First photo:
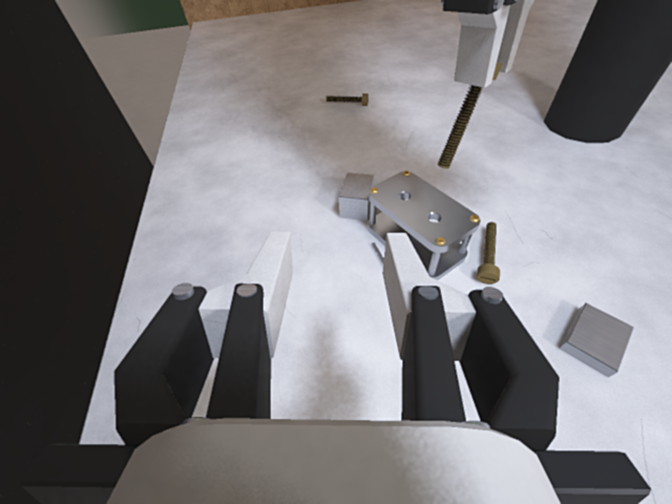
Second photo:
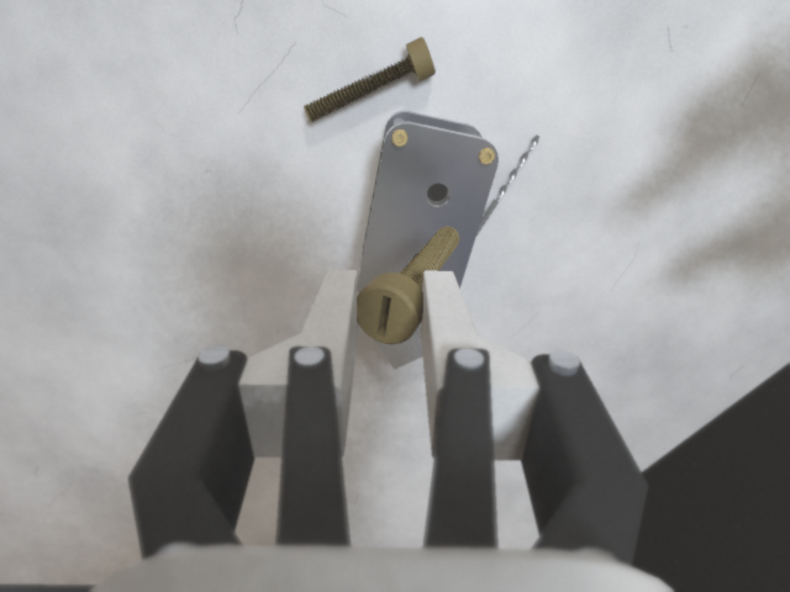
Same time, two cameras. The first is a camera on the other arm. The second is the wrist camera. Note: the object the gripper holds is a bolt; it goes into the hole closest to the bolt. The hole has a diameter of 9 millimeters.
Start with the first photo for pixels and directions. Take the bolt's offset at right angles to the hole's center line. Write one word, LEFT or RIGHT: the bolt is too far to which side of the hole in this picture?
LEFT
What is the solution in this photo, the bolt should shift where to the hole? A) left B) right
B
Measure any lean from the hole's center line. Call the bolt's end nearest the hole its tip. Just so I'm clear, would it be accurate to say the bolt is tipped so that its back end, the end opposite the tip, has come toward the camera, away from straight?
No
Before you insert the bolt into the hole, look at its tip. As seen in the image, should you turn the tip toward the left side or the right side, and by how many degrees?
The right side, 9.5 degrees
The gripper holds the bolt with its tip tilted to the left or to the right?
The tip is tilted to the left.
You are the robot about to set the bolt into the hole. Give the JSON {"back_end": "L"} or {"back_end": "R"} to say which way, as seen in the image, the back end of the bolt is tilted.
{"back_end": "R"}
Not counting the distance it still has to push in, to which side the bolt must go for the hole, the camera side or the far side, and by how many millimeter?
To the camera side, 1.2 mm.
